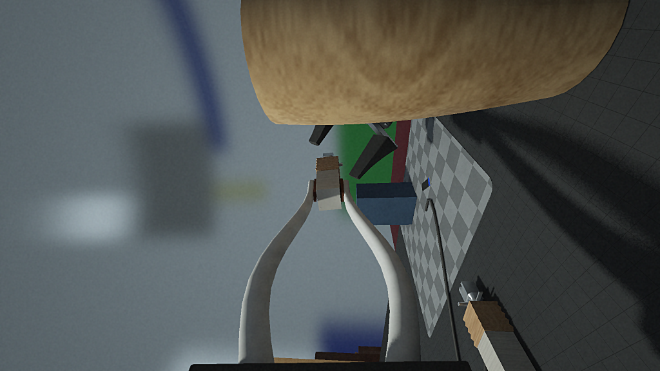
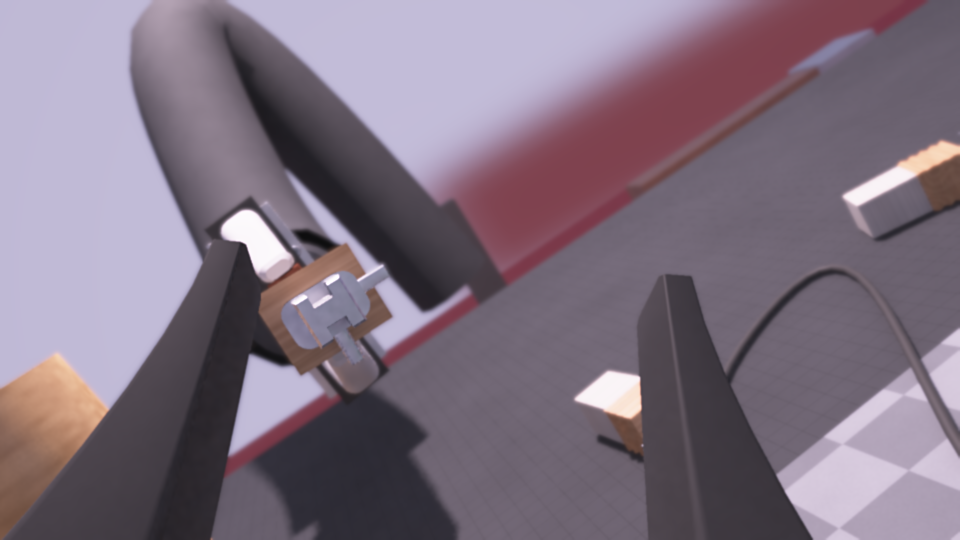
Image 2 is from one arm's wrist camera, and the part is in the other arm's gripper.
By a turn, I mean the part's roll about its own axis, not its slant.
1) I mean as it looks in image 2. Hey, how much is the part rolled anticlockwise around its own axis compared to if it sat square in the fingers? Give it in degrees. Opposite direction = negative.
-6

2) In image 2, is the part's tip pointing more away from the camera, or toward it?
toward

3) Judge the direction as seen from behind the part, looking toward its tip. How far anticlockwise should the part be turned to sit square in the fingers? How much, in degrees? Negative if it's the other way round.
-6

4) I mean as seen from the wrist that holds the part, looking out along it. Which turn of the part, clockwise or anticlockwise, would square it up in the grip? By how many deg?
clockwise, 6 degrees

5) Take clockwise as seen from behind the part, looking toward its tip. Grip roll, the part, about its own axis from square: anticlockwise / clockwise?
anticlockwise
